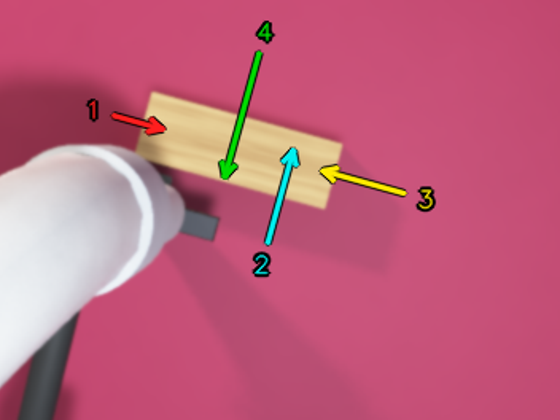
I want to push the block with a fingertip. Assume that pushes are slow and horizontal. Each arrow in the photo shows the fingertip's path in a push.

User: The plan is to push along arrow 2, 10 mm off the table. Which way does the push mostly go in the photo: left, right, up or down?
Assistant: up

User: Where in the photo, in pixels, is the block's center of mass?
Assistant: [239, 150]

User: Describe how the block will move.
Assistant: It slides, and turns counterclockwise by about 30° (seen from above).
